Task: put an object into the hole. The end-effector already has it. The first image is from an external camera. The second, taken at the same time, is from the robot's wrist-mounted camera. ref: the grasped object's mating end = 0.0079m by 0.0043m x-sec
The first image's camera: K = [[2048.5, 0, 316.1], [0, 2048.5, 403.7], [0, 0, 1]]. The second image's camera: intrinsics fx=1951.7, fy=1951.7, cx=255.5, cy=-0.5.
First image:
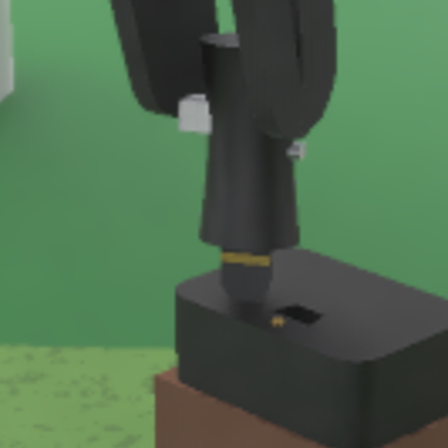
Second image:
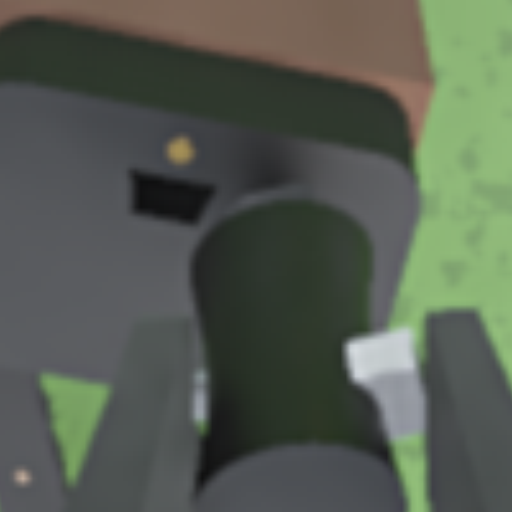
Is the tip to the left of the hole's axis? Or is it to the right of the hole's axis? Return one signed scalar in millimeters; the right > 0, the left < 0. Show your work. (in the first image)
Tip at (248, 298), hole at (300, 313)
Gap along the axis ≈ 0.3 mm
Pushed straight in, it lands at (248, 300)
Its miss has a component of 52.7 px to the left
Scale that way ≈ 6.42 px/mm
Offset = 52.7 / 6.42 = 8.2 mm
Answer: -8.2
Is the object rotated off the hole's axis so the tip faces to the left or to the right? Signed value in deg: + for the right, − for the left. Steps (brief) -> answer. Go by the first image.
Tip at (248, 298)
20 mm back along its center line: (250, 174)
If it were straight, that would be at (248, 177)
The difference has a component of 2.1 px to the right
At about 6.54 px/mm, that's 2.1 / 6.54 = 0.3 mm
Its tail end leans asin(0.3 / 20) = 1° that way, so its tip points to the left
Answer: -1
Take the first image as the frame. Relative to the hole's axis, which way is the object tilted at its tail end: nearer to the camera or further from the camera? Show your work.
Tip at (248, 298)
20 mm back along its center line: (250, 174)
If it were straight, that would be at (248, 177)
The difference has a component of 4.1 px further from the camera
At about 2.16 px/mm, that's 4.1 / 2.16 = 1.9 mm
Its tail end leans asin(1.9 / 20) = 5° that way, so its tip points nearer to the camera
Answer: Further
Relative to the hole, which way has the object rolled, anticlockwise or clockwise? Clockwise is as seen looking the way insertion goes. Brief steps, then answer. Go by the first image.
Across its tip, its midline runs from (233, 297) to (262, 300)
Matched to the hole, that would run from (237, 295) to (259, 302)
So it's rolled about 29° anticlockwise
Answer: Anticlockwise
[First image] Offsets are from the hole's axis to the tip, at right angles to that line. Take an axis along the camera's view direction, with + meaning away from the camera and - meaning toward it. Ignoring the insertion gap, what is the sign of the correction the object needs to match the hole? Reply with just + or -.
-
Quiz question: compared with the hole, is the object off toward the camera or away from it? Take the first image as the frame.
Away from it
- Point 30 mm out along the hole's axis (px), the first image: (303, 127)
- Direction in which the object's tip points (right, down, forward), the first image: [-0.03, 0.94, 0.34]
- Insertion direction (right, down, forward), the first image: [-0.02, 0.90, 0.43]
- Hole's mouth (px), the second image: (168, 199)
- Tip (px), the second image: (276, 201)
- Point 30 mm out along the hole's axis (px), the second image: (149, 389)
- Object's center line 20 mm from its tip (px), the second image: (286, 339)
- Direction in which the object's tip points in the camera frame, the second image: [-0.03, -0.47, 0.88]
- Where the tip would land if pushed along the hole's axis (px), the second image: (276, 200)
